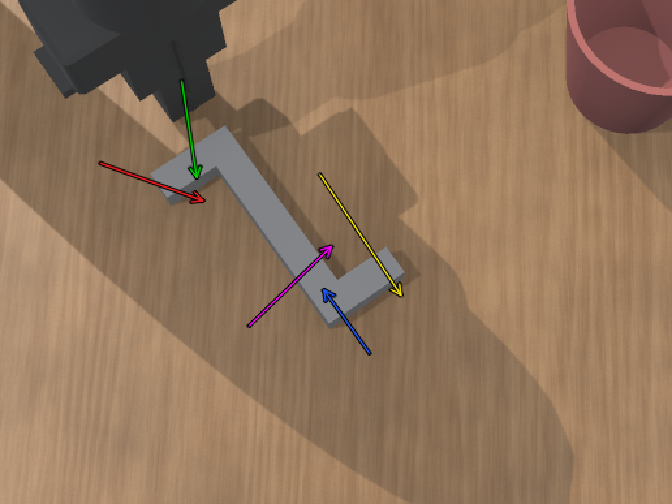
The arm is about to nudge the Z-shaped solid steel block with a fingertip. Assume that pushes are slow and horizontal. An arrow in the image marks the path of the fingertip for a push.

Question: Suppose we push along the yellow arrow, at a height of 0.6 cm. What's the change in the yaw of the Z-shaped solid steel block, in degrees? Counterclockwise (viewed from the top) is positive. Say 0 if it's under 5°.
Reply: -9
